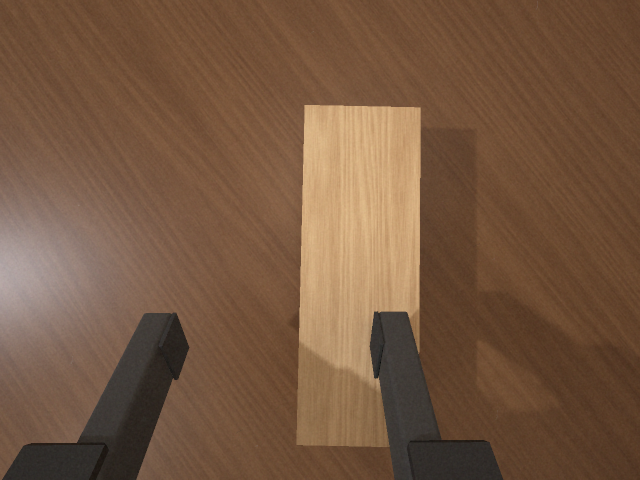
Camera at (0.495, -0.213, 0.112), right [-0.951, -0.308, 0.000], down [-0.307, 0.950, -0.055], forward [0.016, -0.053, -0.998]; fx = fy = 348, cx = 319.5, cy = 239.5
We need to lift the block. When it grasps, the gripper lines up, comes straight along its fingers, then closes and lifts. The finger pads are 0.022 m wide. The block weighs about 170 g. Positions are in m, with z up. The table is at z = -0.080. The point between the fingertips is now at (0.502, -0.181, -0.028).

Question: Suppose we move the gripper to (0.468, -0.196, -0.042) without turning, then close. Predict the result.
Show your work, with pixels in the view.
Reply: Open fingertips: (281, 316) and (452, 315)
Their height above the table: 0.038 m
Way in: clear.
The fingers overlap it by 0.007 m from their tips.
Width at the pads: 0.053 m
Once gripped, the pads press on it head-on.
Weight: about 170 g
Center of mass: (355, 270)
The pads can hold that.
Answer: It's held firmly, and lifts cleanly.

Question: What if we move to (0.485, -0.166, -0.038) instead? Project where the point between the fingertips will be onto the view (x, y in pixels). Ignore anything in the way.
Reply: (309, 373)

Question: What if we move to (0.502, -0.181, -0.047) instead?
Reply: (282, 321)

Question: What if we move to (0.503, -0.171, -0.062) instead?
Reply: (278, 336)
